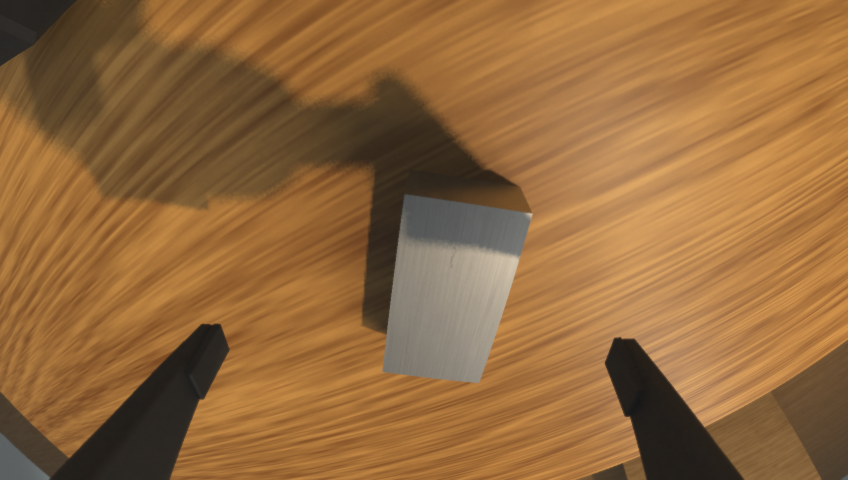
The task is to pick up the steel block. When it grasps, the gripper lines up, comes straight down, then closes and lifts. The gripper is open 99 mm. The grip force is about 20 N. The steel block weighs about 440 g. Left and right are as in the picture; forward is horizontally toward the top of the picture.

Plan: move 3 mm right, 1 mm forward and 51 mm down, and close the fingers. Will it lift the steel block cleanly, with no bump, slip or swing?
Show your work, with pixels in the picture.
Open fingertips: (292, 238) and (571, 246)
Their height above the table: 5 mm
Way in: clear.
The fingers overlap it by 16 mm from their tips.
Width at the pads: 37 mm
Once gripped, the pads press on it head-on.
Weight: about 440 g
Center of mass: (447, 286), 14 mm horizontally from the middle of where it's gripped
The pads can hold that.
Answer: Yes
